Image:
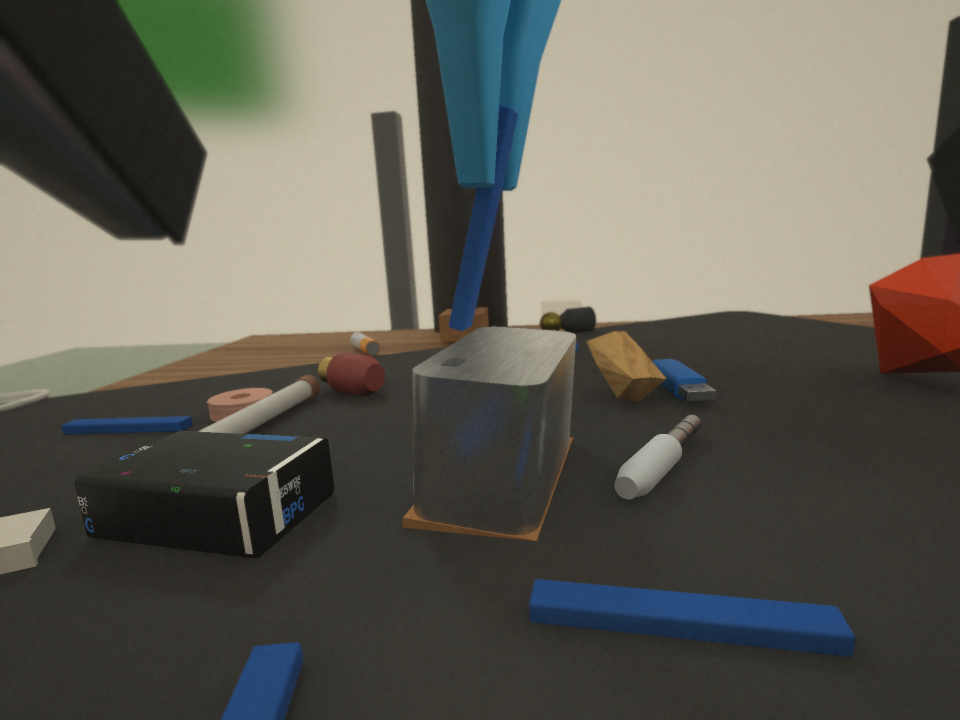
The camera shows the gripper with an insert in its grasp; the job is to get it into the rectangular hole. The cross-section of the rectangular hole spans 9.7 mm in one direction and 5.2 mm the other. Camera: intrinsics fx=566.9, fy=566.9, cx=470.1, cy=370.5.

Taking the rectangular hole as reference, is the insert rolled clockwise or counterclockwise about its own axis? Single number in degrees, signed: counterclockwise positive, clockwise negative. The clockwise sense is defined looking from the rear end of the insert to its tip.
1

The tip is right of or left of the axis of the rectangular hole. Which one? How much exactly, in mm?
Right, 1.6 mm

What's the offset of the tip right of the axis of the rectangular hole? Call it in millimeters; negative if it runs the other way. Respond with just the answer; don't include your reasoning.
1.6

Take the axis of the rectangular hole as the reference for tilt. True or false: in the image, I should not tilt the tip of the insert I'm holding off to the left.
True

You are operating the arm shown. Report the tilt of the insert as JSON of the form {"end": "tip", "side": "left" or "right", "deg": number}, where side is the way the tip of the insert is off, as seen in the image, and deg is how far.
{"end": "tip", "side": "left", "deg": 11}

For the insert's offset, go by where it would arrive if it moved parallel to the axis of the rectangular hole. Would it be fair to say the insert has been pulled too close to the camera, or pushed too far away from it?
pushed

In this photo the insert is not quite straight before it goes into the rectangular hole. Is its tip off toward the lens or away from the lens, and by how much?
Away from the lens, 3°

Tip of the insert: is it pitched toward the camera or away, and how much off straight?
Away, 3°

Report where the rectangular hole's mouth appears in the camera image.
(454, 362)

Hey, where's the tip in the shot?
(460, 327)

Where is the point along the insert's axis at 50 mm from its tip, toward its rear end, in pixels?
(500, 141)

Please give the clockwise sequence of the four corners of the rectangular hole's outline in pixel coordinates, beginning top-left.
(439, 365), (450, 357), (468, 359), (457, 367)

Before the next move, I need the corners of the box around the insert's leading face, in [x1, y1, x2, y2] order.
[447, 322, 472, 331]

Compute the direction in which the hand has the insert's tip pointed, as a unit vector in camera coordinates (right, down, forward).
[-0.21, 0.93, 0.30]

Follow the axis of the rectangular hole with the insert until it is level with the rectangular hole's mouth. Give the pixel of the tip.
(459, 358)
